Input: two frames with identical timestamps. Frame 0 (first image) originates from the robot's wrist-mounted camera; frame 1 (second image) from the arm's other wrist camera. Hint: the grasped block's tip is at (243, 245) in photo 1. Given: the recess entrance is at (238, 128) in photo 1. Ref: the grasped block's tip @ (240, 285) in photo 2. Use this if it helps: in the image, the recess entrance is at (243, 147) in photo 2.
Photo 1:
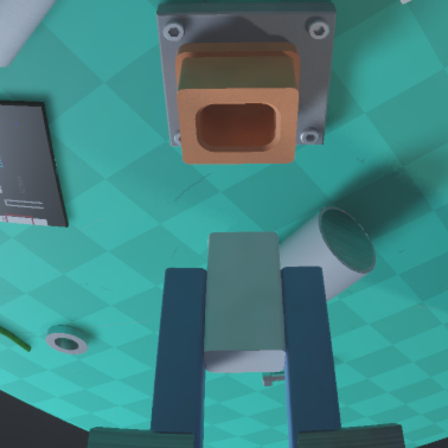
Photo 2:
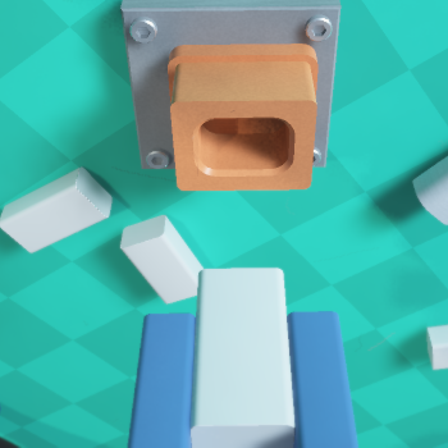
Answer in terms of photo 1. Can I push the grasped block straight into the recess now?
Yes. It's lined up and straight, so slide it straight in.
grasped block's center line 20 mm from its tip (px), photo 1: (244, 314)
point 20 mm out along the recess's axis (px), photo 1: (238, 173)
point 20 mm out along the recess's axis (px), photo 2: (245, 203)
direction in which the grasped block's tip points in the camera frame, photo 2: [-0.01, -0.62, 0.78]
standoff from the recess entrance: 44.4 mm
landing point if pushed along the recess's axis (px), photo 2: (239, 144)
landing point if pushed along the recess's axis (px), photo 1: (242, 130)
